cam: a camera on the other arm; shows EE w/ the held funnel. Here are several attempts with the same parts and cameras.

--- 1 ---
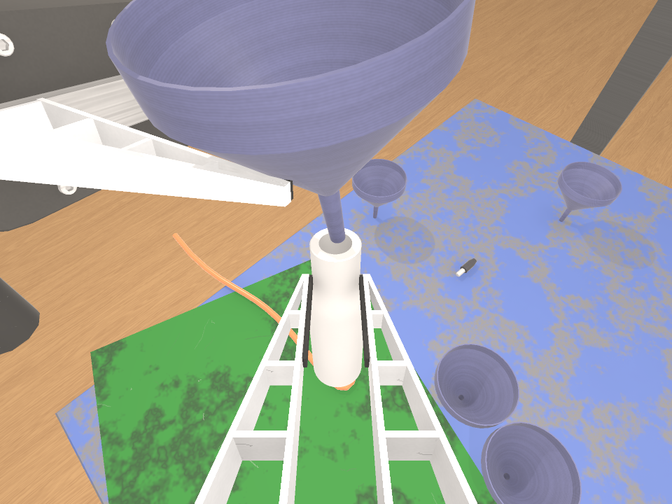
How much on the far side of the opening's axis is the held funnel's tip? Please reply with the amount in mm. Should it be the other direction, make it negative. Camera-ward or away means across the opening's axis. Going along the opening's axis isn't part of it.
2.0
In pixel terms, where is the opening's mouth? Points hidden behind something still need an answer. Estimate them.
[335, 242]

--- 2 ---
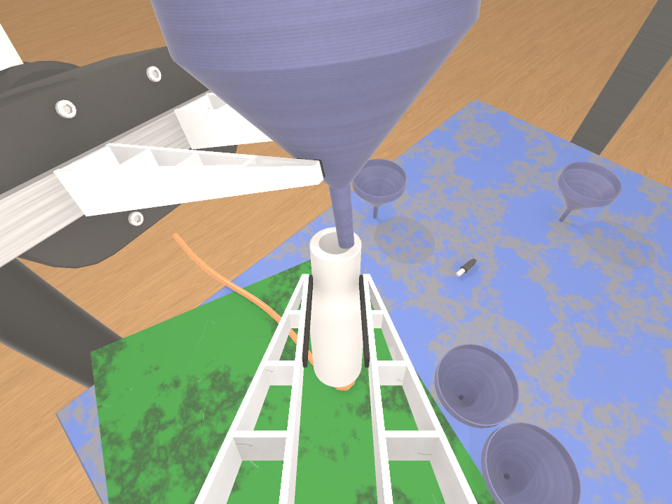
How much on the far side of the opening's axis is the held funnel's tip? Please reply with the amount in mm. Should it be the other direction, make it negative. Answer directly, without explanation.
-1.6
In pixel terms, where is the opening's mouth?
[335, 242]

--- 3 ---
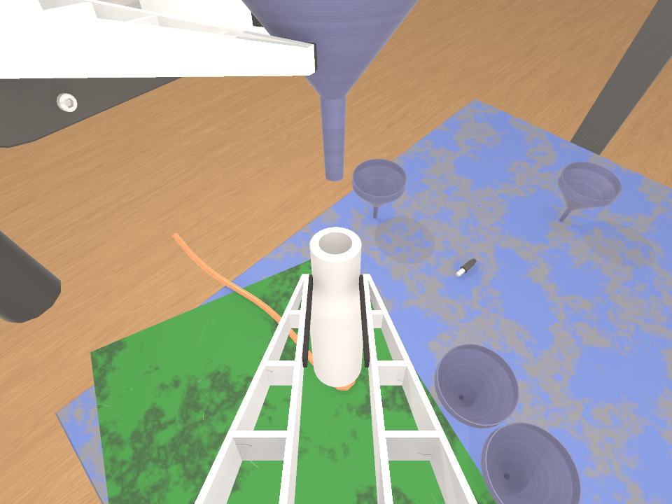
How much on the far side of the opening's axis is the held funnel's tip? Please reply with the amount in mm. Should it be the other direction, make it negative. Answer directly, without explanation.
0.0
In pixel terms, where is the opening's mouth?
[335, 242]

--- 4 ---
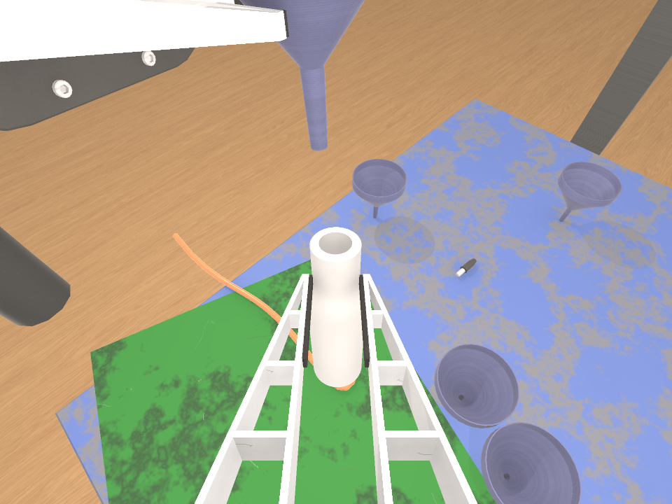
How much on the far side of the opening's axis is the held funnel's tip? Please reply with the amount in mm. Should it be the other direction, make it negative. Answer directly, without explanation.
10.4
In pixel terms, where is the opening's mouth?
[335, 242]

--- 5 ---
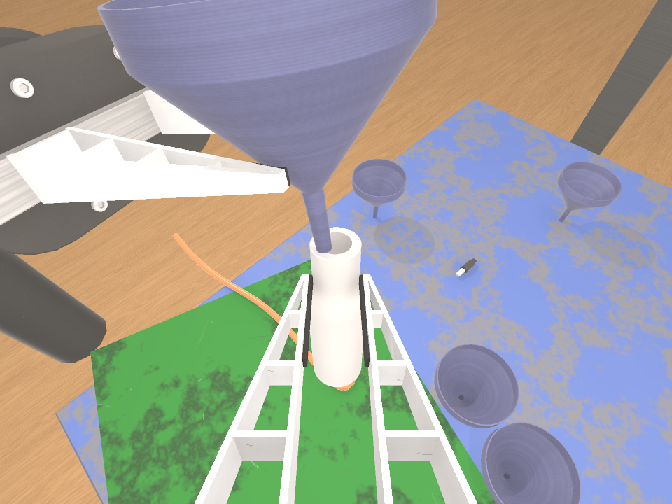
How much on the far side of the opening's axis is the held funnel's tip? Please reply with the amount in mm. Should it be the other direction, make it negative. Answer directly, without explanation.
-2.8
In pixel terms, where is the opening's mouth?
[335, 242]

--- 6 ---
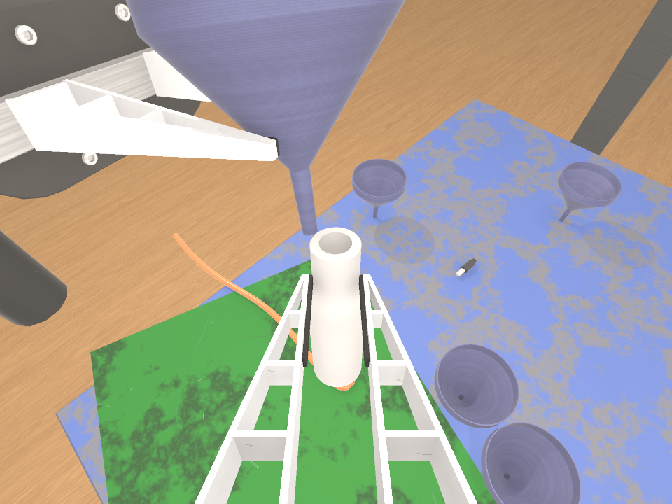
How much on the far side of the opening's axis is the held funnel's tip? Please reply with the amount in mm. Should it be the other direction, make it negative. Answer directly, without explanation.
5.5
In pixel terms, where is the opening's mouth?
[335, 242]

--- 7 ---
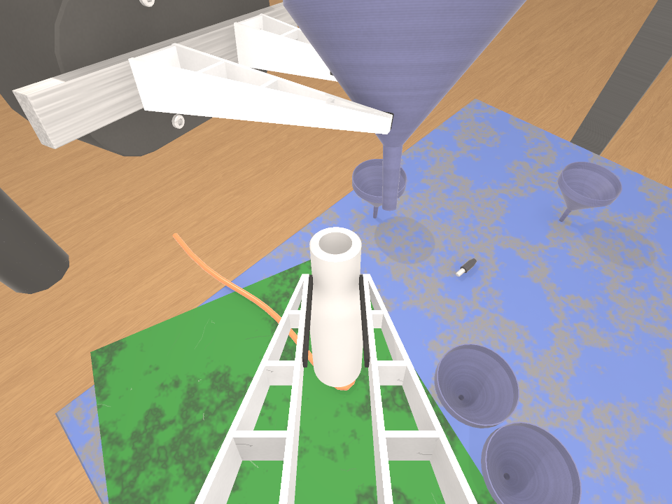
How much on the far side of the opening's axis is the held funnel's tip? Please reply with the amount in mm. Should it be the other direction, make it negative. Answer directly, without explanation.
18.1
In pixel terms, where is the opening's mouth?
[335, 242]

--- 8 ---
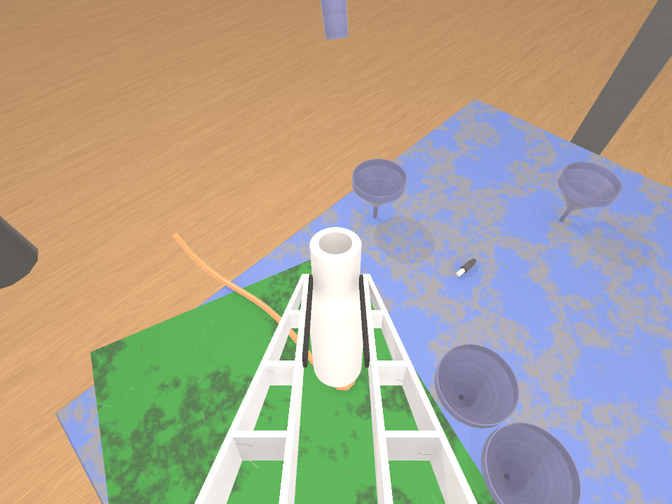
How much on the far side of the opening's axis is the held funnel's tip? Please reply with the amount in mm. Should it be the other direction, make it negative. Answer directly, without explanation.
2.0
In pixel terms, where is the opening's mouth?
[335, 242]
